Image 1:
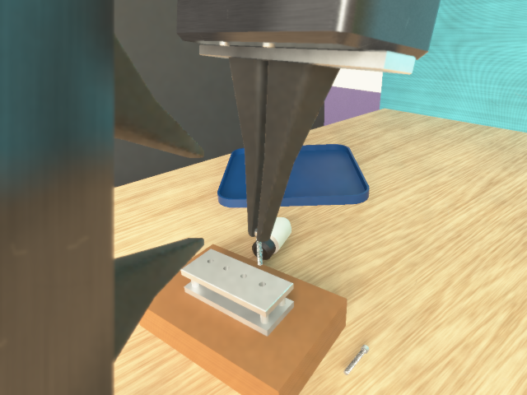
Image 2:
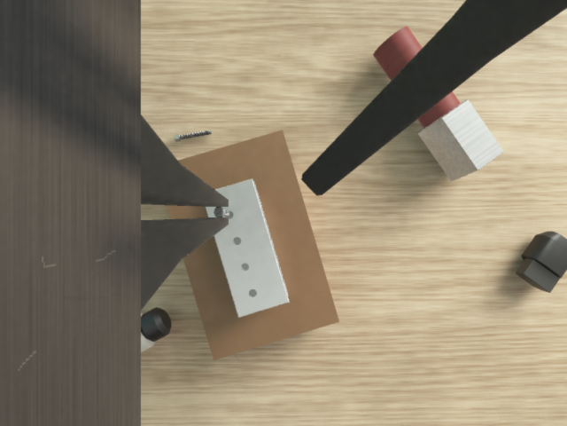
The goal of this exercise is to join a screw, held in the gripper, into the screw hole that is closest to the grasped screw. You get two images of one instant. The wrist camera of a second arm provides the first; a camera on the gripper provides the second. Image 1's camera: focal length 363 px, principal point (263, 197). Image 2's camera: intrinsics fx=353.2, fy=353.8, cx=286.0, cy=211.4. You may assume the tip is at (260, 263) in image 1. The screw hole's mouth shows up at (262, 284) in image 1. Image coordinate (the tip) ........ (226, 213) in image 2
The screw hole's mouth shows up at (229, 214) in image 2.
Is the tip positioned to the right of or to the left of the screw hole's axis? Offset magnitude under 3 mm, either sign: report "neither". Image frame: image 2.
neither

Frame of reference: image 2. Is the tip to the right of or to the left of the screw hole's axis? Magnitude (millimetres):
0.8 mm right

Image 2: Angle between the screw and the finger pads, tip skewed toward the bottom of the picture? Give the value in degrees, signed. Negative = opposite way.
1.8

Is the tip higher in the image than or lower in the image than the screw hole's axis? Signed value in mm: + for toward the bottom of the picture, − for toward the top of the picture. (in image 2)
-0.8

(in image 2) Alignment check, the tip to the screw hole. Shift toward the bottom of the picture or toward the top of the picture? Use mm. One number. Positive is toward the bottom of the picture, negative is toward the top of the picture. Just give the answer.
0.8
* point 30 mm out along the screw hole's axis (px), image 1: (259, 242)
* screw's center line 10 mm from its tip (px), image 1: (259, 249)
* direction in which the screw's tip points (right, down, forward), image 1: [0.04, 0.88, 0.47]
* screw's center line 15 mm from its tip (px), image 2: (222, 212)
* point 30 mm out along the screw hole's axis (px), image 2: (220, 215)
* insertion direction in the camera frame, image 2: [-0.03, 0.00, 1.00]
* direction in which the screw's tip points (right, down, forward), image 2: [-0.03, 0.03, 1.00]
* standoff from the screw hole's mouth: 15.9 mm
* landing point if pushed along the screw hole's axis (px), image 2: (230, 213)
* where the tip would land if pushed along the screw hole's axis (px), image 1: (261, 285)
